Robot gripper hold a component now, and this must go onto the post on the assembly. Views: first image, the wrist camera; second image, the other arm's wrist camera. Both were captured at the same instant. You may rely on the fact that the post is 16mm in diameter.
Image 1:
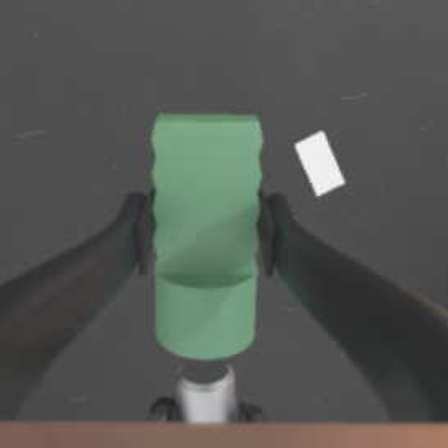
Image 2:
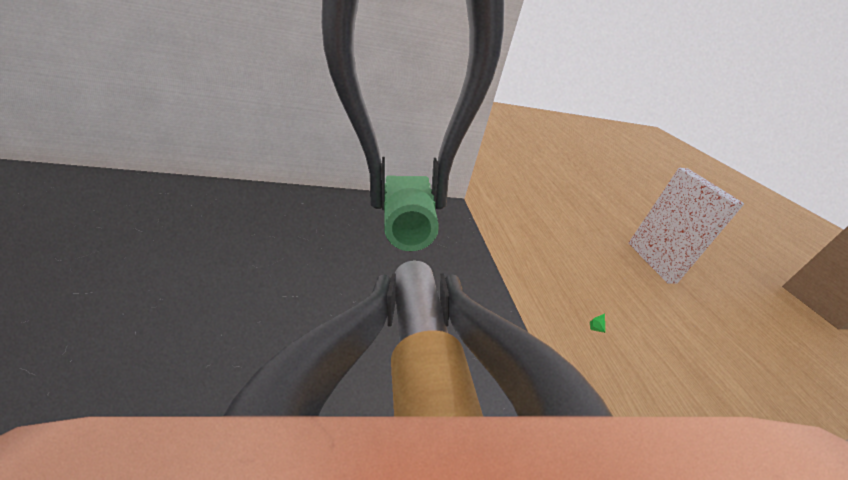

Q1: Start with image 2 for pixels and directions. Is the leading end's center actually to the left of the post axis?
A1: No
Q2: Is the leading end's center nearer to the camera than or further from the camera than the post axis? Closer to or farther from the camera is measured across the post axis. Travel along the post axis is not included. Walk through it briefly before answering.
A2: Image 2: leading end at (411, 228), post at (413, 275)
Image 1: leading end at (205, 332), post at (204, 370)
Let g be the gap along the axis, d the offset away from image 2's camera, and s the offset to the right in image 2
s ≈ 3.1 mm
In image 2 it looks 20.1 mm out along the axis: 0.57 g - 0.82 d + 0.02 s = 20.1
In image 1 it looks 8.8 mm out along the axis: 0.85 g + 0.51 d - 0.11 s = 8.8
Solving: g = 17.9 mm, d = -12.0 mm
=> Nearer
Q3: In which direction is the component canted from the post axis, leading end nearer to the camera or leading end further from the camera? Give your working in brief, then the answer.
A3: Leading end at (411, 228)
50 mm back along its center line: (407, 185)
If it were straight, that would be at (403, 188)
The difference has a component of 2.4 px nearer to the camera
At about 1.7 px/mm, that's 2.4 / 1.7 = 1.4 mm
Its rear end leans asin(1.4 / 50) = 2° that way, so its leading end points further from the camera
=> Further
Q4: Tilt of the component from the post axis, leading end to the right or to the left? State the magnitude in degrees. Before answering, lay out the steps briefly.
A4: Leading end at (411, 228)
50 mm back along its center line: (407, 185)
If it were straight, that would be at (403, 188)
The difference has a component of 4.4 px to the right
At about 1.79 px/mm, that's 4.4 / 1.79 = 2.5 mm
Its rear end leans asin(2.5 / 50) = 3° that way, so its leading end points to the left
=> 3° left
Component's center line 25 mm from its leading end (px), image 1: (206, 235)
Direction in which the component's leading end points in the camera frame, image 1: [-0.01, 0.97, 0.25]
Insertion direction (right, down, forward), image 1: [0.03, 0.98, 0.21]
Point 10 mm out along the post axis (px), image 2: (410, 262)
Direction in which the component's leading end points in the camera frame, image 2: [0.07, 0.52, -0.85]
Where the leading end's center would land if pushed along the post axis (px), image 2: (416, 249)
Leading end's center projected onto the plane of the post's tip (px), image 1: (207, 397)
